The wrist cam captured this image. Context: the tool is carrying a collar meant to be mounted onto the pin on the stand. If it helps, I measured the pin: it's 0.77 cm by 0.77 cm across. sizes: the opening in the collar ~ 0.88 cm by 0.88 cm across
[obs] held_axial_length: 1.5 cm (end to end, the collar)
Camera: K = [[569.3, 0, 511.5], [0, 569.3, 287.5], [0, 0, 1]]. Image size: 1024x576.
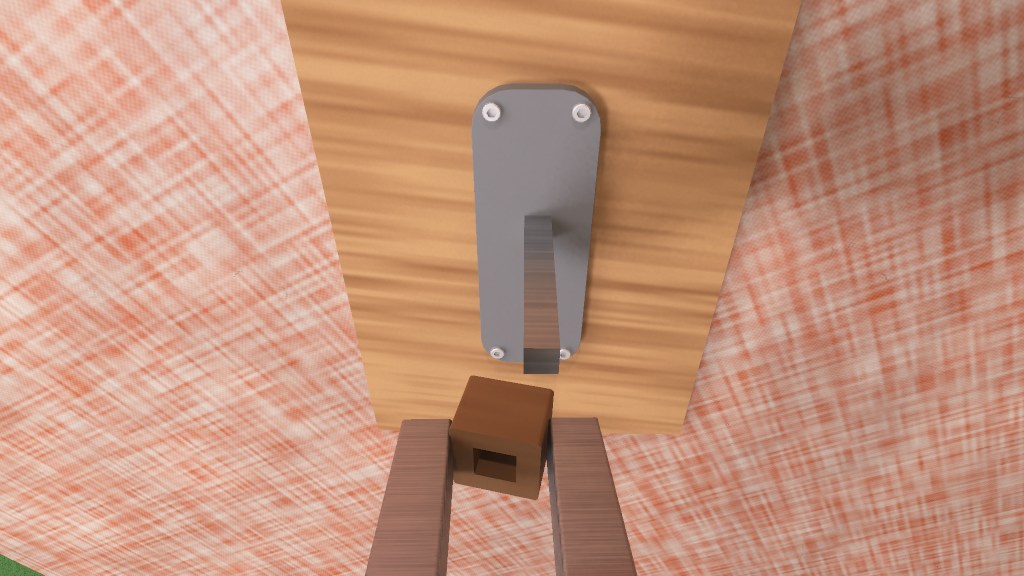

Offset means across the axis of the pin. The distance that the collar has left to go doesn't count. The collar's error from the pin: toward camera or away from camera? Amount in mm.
Away from camera, 10.2 mm.

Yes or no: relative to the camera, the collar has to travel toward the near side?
Yes

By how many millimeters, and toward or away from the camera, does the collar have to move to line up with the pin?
10.2 mm toward the camera.

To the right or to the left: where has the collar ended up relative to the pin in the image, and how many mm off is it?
To the left, 6.6 mm

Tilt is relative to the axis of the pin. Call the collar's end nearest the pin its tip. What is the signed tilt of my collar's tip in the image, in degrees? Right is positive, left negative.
12°

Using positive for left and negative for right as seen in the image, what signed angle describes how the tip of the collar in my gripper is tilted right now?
-12°

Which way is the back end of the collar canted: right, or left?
It's canted left.
